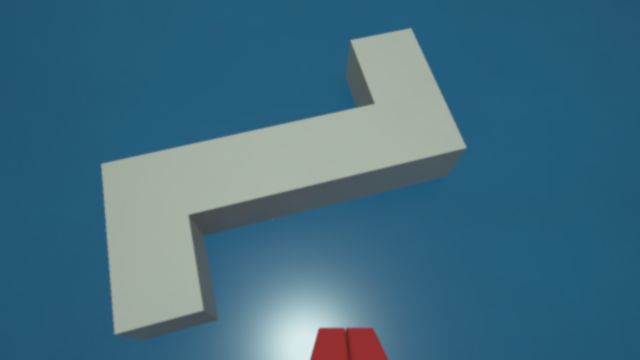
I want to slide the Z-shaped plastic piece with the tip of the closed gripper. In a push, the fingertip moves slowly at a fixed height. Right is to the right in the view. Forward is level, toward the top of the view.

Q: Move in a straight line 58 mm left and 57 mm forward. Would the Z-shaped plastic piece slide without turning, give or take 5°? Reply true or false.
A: false

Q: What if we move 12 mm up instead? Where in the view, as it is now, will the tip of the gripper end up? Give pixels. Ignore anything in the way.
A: [348, 335]
